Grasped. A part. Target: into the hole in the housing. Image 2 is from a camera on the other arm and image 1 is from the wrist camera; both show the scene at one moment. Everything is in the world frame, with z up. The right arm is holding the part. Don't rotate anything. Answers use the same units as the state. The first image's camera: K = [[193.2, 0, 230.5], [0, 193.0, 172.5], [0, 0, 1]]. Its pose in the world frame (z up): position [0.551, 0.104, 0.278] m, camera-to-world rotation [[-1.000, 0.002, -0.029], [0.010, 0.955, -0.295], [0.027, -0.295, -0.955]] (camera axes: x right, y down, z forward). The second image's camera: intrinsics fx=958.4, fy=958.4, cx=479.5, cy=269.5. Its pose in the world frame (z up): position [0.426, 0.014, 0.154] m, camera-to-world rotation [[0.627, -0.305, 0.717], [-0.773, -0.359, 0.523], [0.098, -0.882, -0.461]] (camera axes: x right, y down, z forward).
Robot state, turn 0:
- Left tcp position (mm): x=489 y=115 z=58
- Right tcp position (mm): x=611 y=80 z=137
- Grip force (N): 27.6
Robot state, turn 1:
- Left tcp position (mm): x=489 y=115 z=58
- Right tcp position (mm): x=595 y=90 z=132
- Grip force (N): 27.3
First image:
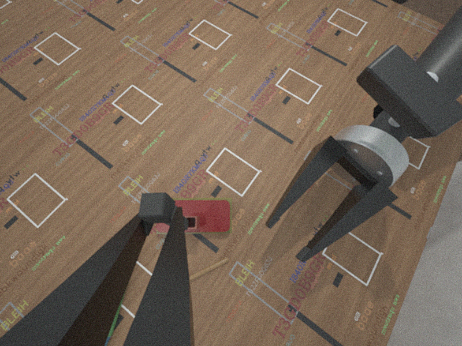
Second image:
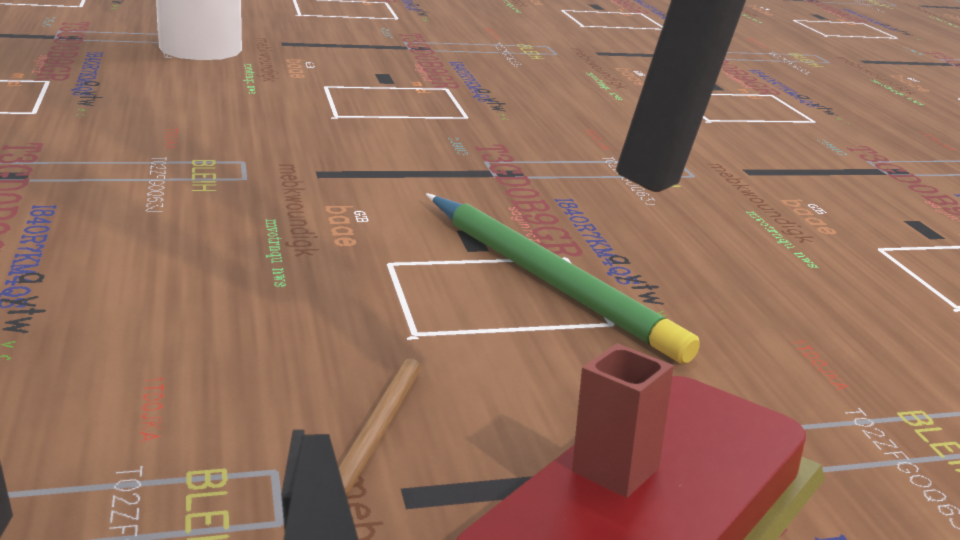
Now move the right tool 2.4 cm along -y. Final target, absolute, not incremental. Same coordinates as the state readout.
x=595 y=66 z=132
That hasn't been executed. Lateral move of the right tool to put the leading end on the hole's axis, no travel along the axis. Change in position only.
x=0 y=-1 z=0
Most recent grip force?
27.3 N
